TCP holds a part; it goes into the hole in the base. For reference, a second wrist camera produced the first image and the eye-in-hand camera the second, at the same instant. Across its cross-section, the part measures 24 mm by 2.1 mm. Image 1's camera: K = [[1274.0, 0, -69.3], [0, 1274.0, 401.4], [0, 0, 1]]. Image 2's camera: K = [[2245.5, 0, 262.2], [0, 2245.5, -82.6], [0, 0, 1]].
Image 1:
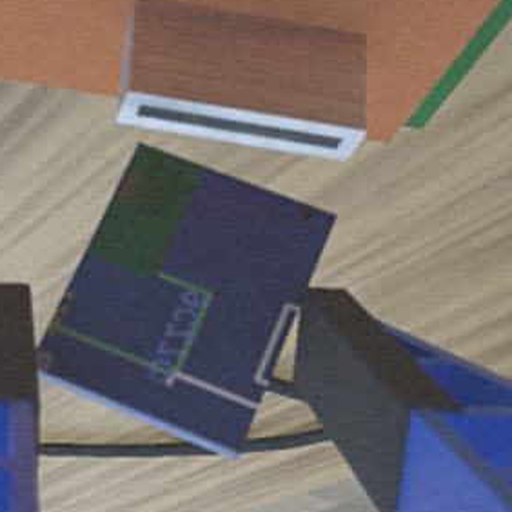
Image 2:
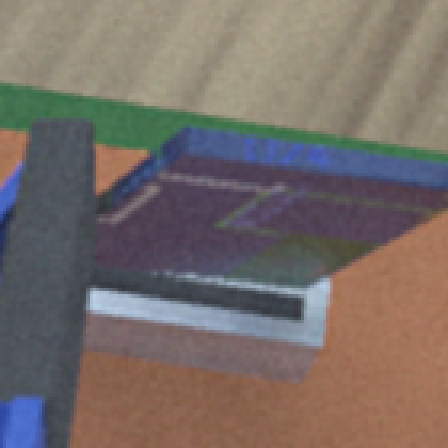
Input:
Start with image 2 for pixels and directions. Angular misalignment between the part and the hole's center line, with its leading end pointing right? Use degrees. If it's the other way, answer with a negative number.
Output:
-18
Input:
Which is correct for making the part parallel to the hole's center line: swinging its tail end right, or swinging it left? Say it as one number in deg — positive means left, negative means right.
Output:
18
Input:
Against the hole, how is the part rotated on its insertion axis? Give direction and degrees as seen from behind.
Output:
Anticlockwise 8°
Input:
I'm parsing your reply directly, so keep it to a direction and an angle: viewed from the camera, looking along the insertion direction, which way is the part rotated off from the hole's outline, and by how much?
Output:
counterclockwise 8°
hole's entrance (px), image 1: [239, 127]
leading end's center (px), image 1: [235, 181]
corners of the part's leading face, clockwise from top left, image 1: [139, 140], [338, 214], [333, 224], [137, 151]
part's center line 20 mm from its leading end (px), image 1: [171, 322]
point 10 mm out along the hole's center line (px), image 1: [235, 200]
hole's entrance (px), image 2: [170, 288]
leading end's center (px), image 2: [177, 263]
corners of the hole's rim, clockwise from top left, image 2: [38, 254], [306, 296], [303, 322], [33, 280]
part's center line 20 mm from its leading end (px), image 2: [270, 202]
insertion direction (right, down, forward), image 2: [-0.10, 0.43, 0.90]
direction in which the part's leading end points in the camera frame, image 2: [-0.40, 0.37, 0.84]
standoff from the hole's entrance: 7.5 mm
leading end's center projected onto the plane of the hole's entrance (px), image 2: [172, 288]
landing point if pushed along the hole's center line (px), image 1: [238, 127]
